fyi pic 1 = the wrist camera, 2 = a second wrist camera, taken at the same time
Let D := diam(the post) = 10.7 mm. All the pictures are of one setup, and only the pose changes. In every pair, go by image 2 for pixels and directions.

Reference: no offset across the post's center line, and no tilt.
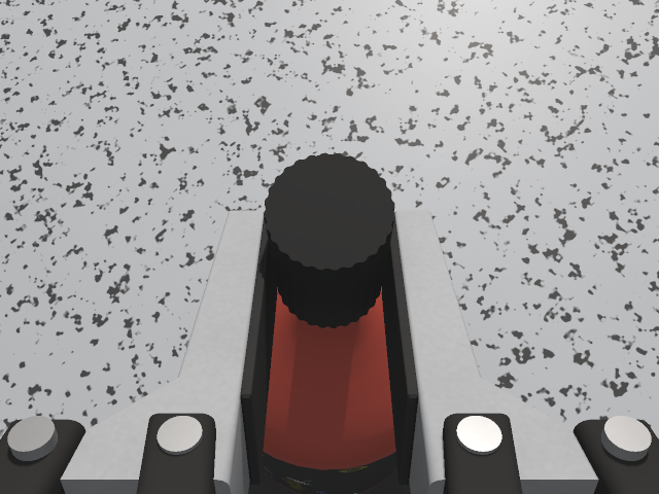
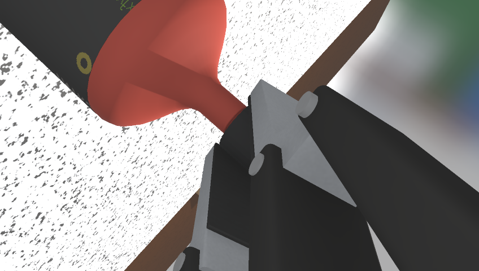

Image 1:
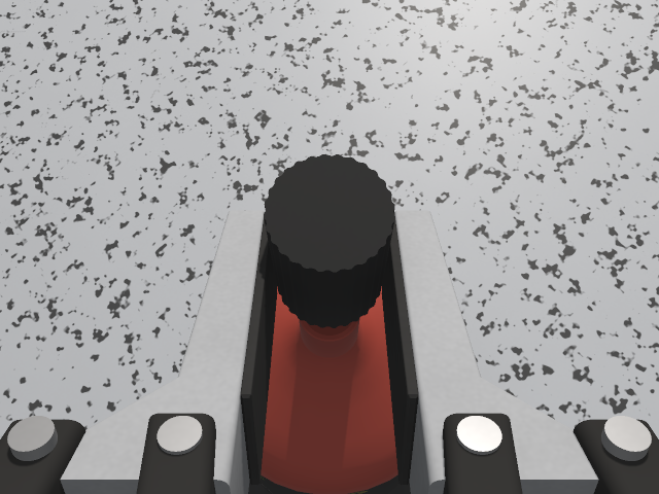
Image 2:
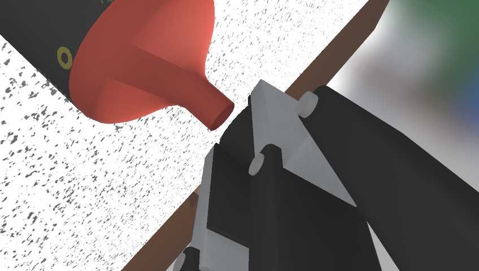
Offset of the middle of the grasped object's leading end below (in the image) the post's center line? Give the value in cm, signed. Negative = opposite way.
-0.18

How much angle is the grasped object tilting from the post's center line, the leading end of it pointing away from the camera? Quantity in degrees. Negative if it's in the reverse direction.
1

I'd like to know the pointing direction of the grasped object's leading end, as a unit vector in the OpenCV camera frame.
[-0.73, -0.65, 0.21]

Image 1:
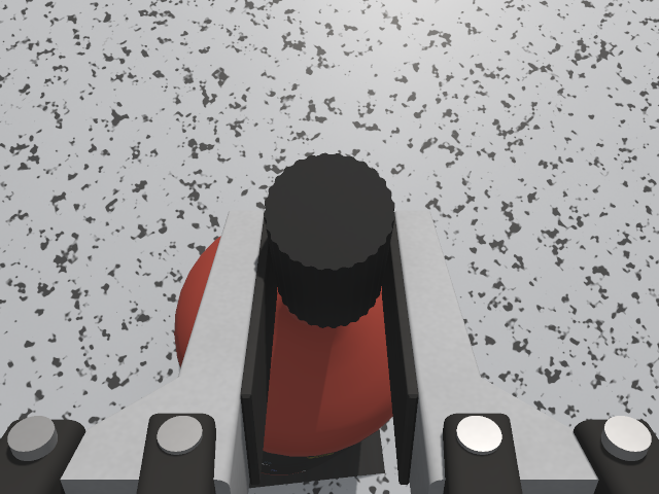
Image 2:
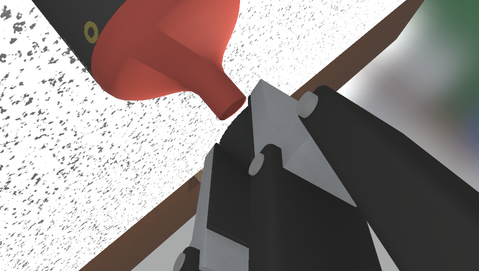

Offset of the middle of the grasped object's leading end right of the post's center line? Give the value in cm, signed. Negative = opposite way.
-0.15

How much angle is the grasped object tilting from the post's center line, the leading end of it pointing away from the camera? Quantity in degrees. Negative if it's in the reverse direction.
0

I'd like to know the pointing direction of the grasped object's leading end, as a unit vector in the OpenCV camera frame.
[-0.74, -0.65, 0.20]
